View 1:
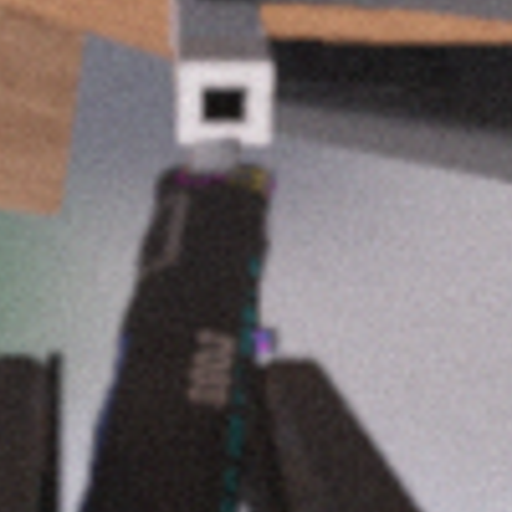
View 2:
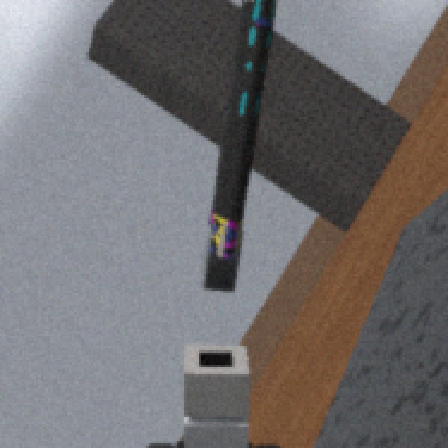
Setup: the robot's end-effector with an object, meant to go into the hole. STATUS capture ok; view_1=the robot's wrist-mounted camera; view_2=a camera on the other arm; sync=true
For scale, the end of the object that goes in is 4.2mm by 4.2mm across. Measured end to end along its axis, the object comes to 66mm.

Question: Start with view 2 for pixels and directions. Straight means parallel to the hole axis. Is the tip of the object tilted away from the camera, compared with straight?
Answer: No
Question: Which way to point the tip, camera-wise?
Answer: Away from the camera.
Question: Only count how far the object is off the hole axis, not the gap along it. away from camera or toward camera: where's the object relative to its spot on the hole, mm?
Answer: away from camera, 1.0 mm
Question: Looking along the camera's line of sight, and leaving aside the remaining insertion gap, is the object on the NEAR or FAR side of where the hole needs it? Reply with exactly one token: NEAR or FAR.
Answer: FAR
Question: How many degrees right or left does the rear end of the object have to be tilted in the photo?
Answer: 8° left.
